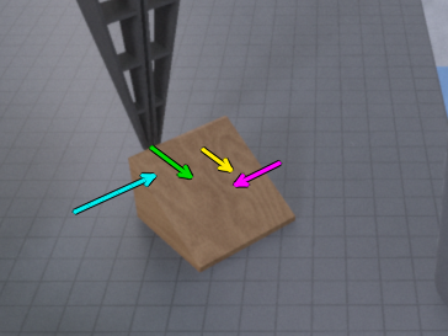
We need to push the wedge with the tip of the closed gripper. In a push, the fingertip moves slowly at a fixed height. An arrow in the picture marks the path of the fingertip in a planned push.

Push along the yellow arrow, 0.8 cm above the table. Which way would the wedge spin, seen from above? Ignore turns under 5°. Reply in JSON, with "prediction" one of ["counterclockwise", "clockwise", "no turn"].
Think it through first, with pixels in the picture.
The push goes from [203, 149] to [230, 169].
In the picture, it goes mostly right.
The center of mass is at [205, 191]. Projected to the push's height, it's at [205, 198].
The push's line passes above the center of mass.
Pushing right, above the center of mass, turns it clockwise.
Answer: {"prediction": "clockwise"}
